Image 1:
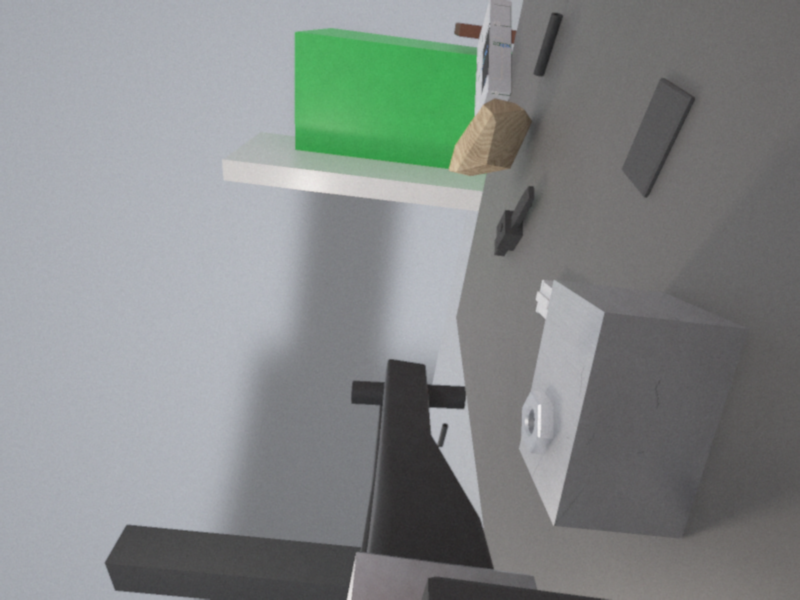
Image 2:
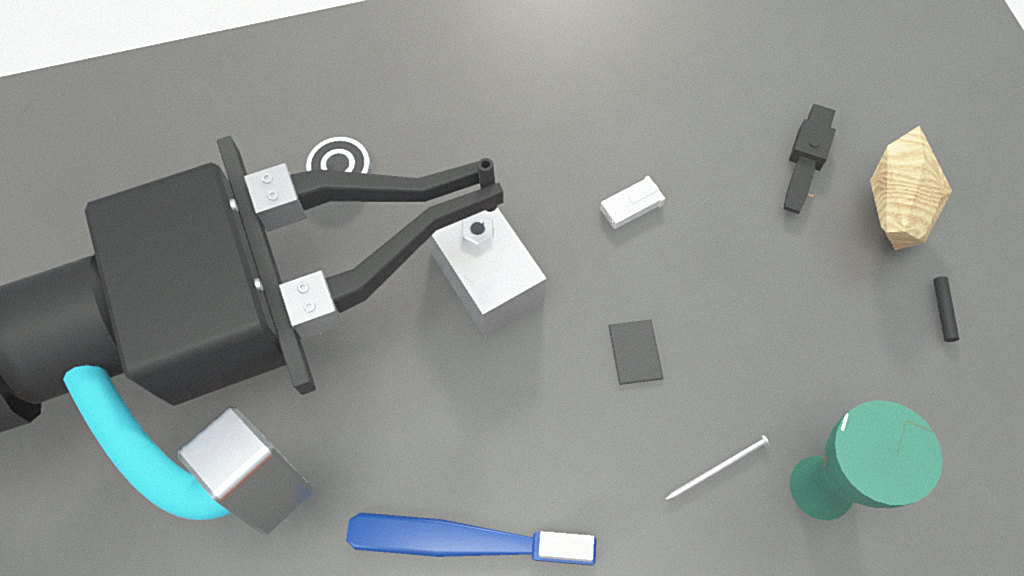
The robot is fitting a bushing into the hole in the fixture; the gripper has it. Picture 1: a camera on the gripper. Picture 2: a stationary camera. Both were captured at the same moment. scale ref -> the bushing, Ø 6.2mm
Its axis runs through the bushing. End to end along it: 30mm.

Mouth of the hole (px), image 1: [529, 421]
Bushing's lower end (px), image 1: [464, 397]
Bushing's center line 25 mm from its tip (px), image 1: [370, 393]
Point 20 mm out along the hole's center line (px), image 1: [452, 412]
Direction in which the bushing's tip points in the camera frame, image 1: [1.00, 0.05, 0.01]
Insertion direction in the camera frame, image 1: [0.99, 0.11, 0.03]
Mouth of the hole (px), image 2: [477, 227]
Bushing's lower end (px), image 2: [490, 205]
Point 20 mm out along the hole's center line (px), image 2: [475, 205]
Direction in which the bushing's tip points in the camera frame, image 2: [0.04, 0.45, 0.89]
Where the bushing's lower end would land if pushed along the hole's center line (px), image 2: [491, 223]
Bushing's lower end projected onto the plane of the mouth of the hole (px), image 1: [524, 404]
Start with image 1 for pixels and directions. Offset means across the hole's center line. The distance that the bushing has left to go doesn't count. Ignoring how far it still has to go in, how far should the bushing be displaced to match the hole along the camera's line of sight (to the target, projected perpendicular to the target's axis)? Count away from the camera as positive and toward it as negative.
-4.7 mm
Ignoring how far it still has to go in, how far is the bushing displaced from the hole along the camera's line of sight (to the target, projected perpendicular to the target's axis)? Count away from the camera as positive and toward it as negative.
+4.7 mm
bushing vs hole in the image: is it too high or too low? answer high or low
high
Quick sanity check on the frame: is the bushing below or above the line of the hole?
Above
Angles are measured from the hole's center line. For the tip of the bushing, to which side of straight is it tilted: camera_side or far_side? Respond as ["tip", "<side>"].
["tip", "camera_side"]
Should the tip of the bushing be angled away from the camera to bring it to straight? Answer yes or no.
yes
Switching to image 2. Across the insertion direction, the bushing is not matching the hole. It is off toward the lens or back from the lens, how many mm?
Back from the lens, 1.3 mm.
